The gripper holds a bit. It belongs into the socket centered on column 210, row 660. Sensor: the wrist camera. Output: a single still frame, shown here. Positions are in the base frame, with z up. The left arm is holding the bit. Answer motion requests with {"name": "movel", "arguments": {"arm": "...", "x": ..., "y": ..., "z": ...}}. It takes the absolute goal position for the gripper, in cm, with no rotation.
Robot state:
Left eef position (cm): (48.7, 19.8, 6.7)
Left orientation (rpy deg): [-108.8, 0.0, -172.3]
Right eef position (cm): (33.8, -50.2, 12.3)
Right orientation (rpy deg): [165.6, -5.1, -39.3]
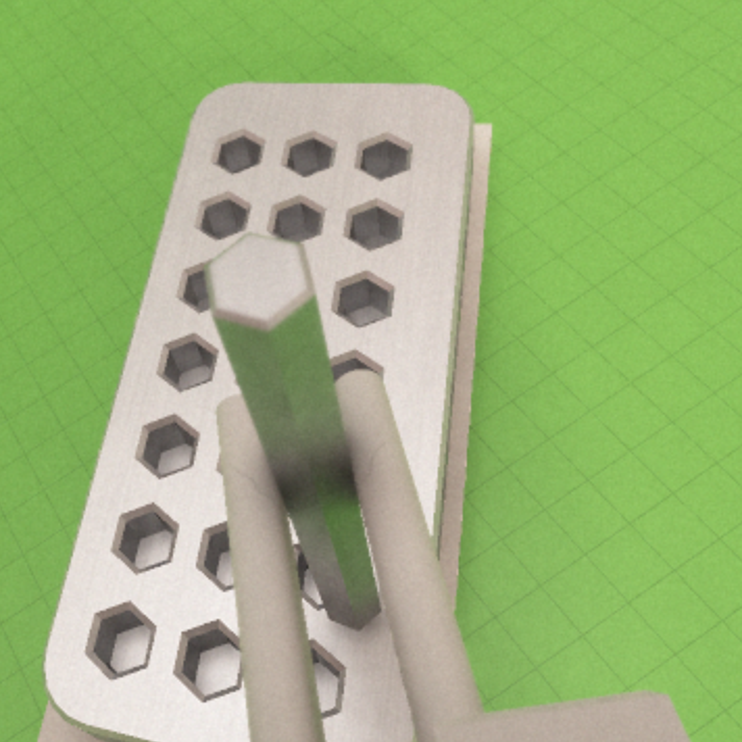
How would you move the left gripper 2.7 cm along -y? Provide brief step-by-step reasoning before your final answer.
Now at (48.7, 19.8, 6.7)
Move by (0.0, -2.7, 0.0)
x: 48.7 + 0.0 = 48.7
y: 19.8 - 2.7 = 17.1
z: 6.7 + 0.0 = 6.7
Final answer: {"name": "movel", "arguments": {"arm": "left", "x": 48.7, "y": 17.1, "z": 6.7}}
